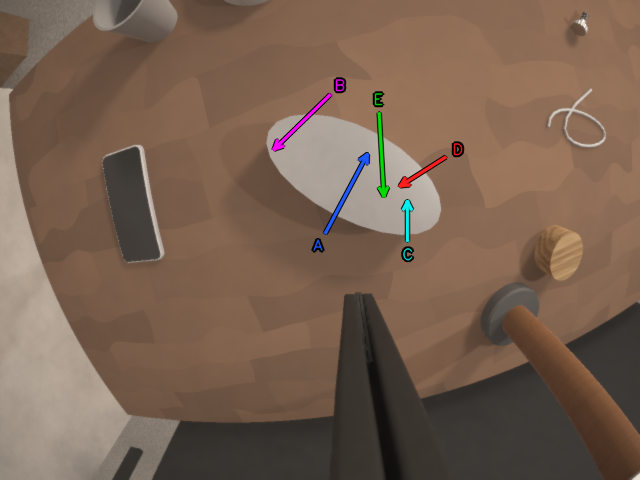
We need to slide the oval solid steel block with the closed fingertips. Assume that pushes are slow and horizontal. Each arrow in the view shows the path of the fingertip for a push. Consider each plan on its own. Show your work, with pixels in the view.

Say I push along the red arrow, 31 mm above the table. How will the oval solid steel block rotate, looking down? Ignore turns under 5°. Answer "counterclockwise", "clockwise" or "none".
Center of mass: [355, 173]
Path: [445, 157] to [400, 185]
Looking along the push, its line passes 30 mm left of the center of mass.
Pushing on the left turns it clockwise.
Answer: clockwise

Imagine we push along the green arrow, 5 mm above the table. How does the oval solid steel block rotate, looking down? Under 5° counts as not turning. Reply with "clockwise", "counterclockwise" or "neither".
Center of mass: [355, 173]
Path: [379, 113] to [383, 195]
Looking along the push, its line passes 29 mm left of the center of mass.
Pushing on the left turns it clockwise.
Answer: clockwise
